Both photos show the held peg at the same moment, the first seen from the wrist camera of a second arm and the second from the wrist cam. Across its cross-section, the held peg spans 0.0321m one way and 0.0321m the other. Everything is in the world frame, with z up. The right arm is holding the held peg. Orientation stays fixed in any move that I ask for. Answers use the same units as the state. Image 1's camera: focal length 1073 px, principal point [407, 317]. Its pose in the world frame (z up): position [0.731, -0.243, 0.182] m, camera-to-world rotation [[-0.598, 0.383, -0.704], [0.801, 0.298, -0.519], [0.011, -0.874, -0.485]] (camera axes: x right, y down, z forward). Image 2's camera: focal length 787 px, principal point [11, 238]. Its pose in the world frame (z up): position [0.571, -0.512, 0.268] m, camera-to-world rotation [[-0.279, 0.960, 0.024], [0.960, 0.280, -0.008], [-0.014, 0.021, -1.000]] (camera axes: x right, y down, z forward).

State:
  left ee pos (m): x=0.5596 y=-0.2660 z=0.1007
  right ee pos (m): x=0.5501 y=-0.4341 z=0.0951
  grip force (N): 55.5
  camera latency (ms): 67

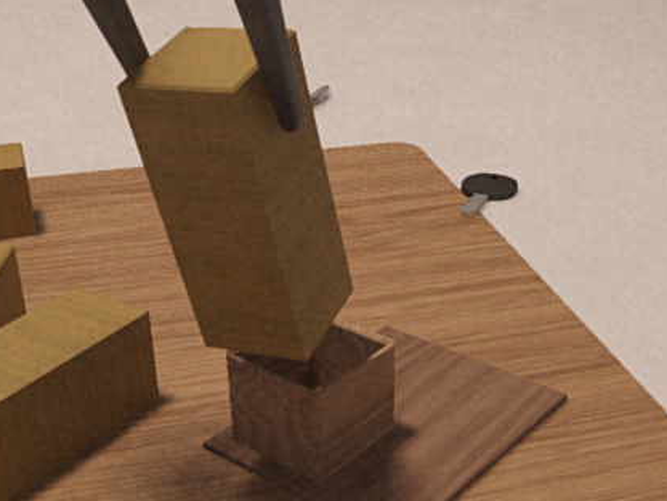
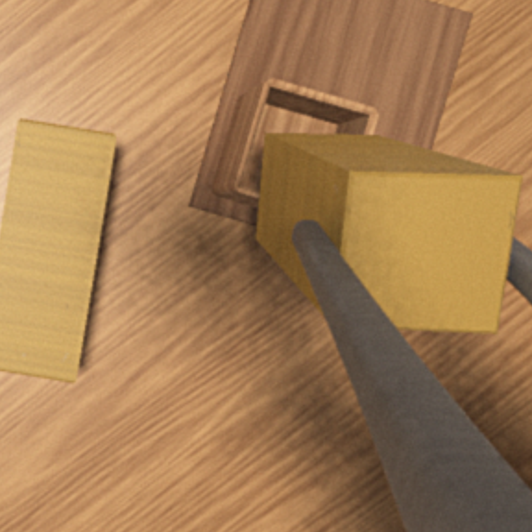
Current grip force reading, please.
55.5 N
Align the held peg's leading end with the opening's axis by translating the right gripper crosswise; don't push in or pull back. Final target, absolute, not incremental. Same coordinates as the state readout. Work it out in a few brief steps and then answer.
Now at x=0.5501 y=-0.4341 z=0.0951
Move by x=-0.0128 y=-0.0008 z=0.0000
x: 0.5501 - 0.0128 = 0.5373
y: -0.4341 - 0.0008 = -0.4349
z: 0.0951 + 0.0000 = 0.0951
Answer: x=0.5373 y=-0.4349 z=0.0951
